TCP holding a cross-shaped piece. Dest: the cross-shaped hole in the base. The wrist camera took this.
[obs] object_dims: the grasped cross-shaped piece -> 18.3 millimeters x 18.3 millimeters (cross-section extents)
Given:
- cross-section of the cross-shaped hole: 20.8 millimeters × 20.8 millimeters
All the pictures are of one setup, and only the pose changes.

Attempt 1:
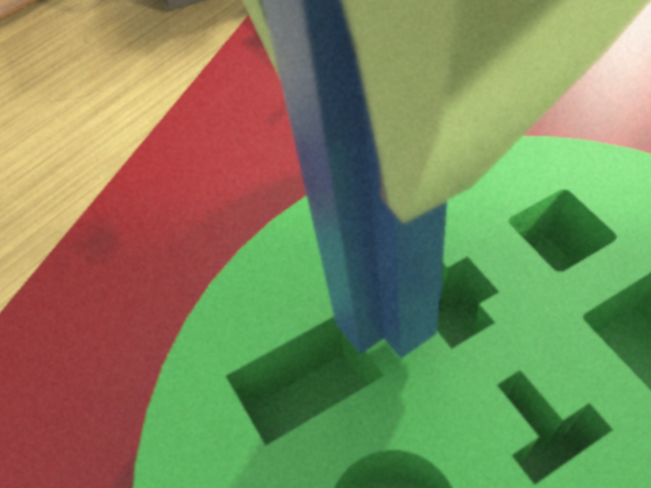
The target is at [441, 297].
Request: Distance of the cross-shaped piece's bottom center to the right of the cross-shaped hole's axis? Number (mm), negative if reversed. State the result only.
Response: -10

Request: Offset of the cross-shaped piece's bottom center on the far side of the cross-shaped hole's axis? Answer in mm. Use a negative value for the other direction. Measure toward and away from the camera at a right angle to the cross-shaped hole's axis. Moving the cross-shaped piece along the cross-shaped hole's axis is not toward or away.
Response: -8

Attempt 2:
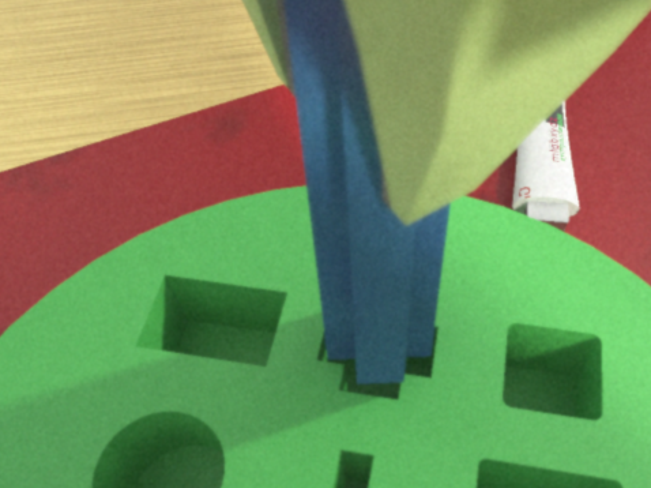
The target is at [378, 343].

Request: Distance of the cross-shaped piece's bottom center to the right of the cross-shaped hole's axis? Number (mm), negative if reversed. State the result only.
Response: 0

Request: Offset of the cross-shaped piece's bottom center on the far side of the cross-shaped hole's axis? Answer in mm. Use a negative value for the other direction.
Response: 0

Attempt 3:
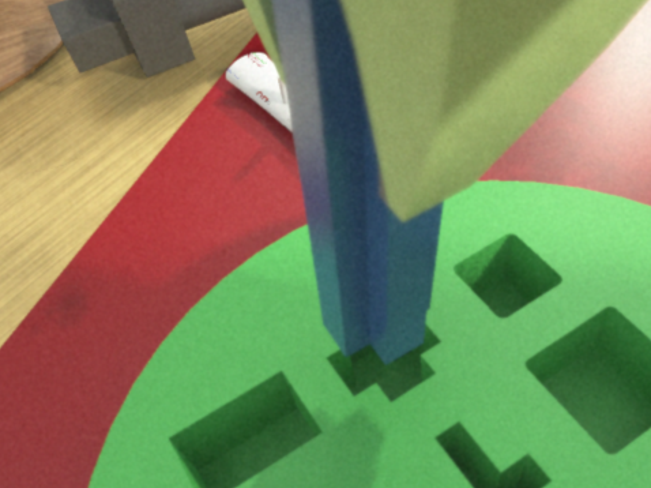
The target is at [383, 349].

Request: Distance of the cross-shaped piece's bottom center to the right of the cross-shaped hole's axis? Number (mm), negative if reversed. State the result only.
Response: 0

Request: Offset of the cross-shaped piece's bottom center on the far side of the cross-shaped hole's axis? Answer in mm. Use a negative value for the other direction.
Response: 0

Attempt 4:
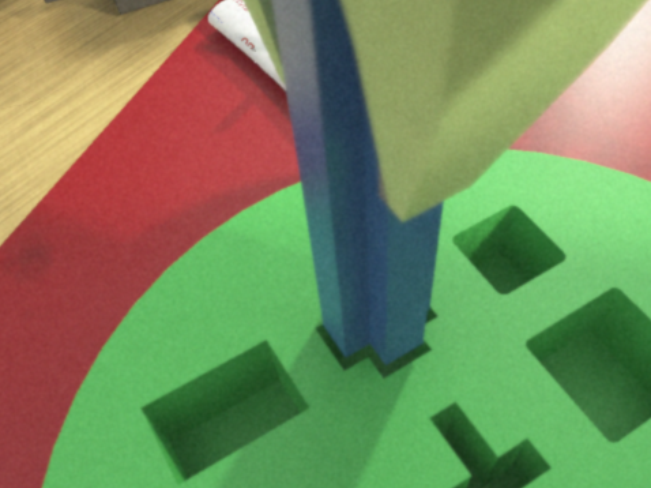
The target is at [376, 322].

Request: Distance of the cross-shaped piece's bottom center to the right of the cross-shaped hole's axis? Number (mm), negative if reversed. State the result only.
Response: 0

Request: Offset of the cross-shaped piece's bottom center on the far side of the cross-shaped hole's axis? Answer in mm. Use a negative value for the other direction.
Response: 0
